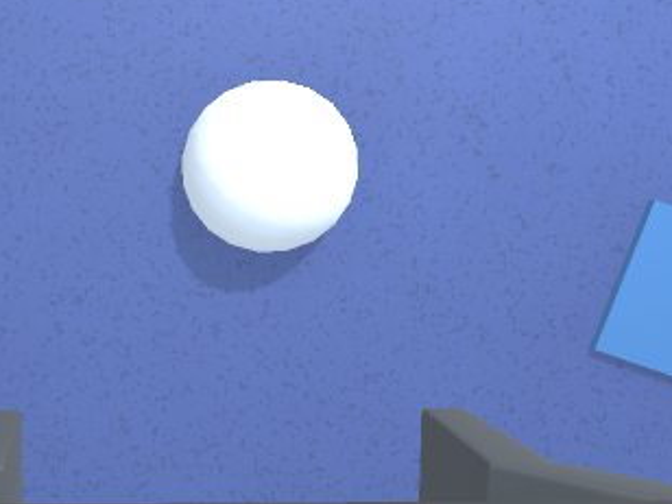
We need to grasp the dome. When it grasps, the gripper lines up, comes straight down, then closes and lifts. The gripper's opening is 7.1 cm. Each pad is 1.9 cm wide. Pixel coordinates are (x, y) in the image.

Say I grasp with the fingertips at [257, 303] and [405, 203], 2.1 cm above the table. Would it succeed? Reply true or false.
false
